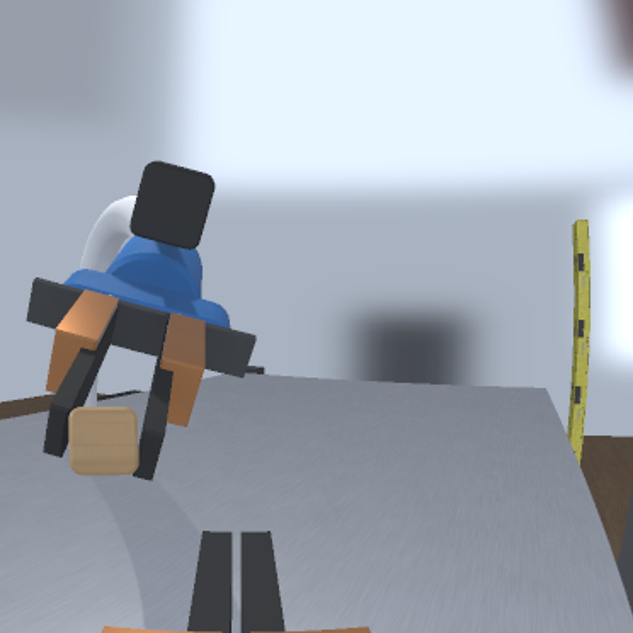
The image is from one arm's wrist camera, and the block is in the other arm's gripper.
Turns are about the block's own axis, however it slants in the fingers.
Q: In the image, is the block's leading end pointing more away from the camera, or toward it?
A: Toward
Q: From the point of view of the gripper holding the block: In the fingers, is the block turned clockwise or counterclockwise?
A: Clockwise
